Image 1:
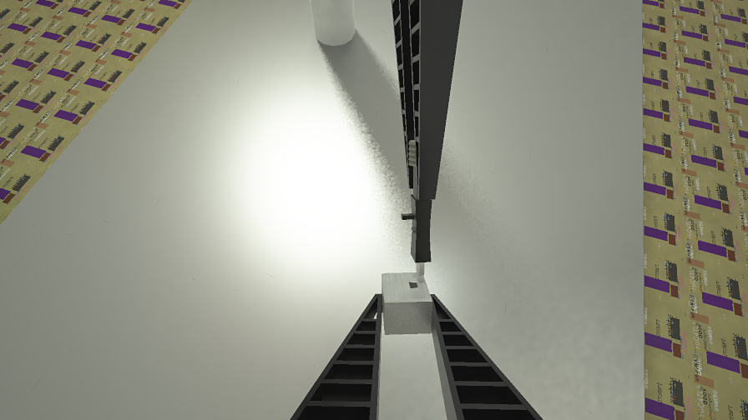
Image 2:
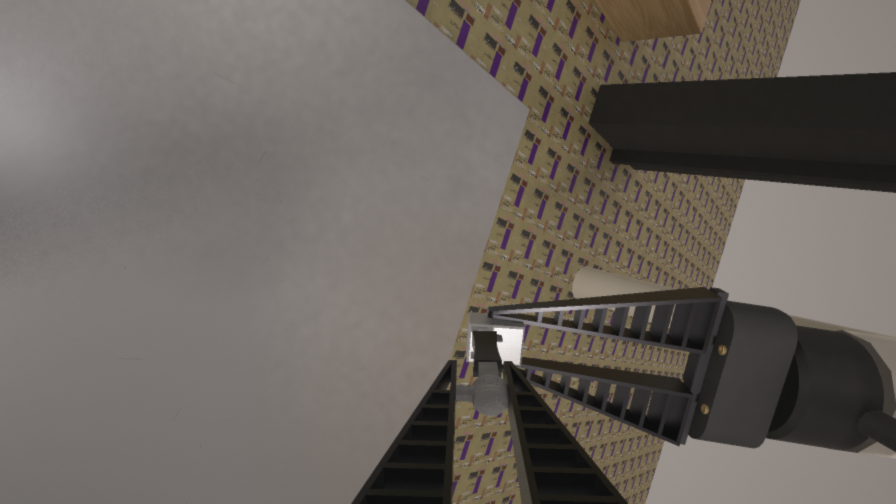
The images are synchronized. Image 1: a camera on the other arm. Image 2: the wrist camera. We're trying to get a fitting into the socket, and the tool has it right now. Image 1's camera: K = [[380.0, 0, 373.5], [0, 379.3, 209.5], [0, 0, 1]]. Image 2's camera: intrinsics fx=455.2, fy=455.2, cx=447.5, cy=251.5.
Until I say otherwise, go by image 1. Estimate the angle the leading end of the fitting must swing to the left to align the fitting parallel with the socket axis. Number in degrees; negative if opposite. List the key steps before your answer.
Leading end at (420, 273)
30 mm back along its center line: (420, 217)
If it were straight, that would be at (421, 217)
The difference has a component of 1.0 px to the left
At about 2.06 px/mm, that's 1.0 / 2.06 = 0.5 mm
Its back end leans asin(0.5 / 30) = 1° that way, so its leading end points to the right
Answer: 1

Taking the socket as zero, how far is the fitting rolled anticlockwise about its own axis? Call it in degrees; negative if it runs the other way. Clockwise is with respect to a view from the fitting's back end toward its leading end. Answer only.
4

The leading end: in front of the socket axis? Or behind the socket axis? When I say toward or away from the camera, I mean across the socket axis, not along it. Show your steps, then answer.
Image 1: leading end at (420, 273), socket at (413, 284)
Image 2: leading end at (483, 331), socket at (496, 338)
Let g be the gap along the axis, d the offset away from image 1's camera, and s the offset to the right in image 1
s ≈ 3.2 mm
In image 1 it looks 5.7 mm out along the axis: 0.88 g + 0.47 d = 5.7
In image 2 it looks -5.8 mm across the axis (right is positive): -0.91 d + 0.41 s = -5.8
Solving: g = 2.3 mm, d = 7.8 mm
Answer: Behind
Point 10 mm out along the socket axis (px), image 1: (414, 266)
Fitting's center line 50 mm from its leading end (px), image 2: (488, 379)
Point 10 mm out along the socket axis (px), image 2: (498, 346)
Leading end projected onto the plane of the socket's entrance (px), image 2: (483, 329)
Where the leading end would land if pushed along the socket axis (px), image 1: (420, 277)
